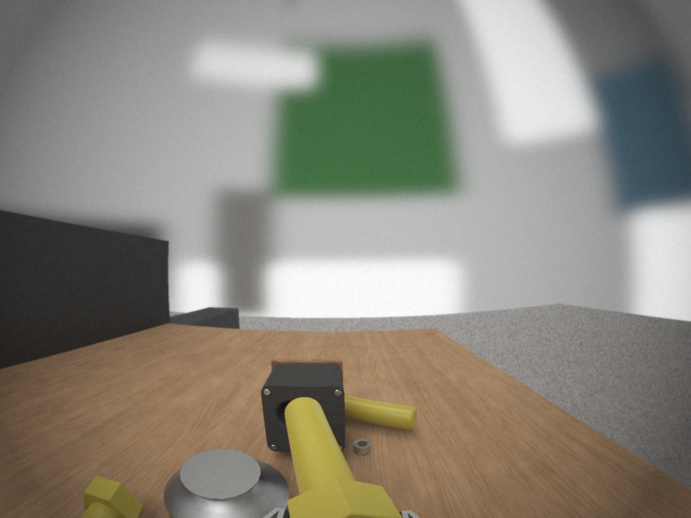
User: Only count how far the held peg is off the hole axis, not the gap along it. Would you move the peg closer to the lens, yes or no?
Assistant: No
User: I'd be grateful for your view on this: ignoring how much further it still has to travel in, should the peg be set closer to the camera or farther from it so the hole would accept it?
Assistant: farther
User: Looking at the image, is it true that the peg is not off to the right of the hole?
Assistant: No
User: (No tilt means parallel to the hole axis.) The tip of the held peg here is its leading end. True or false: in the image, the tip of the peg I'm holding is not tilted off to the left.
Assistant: False
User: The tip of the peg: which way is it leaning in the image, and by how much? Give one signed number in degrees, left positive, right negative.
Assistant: 12°
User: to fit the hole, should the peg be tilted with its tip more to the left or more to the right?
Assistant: right
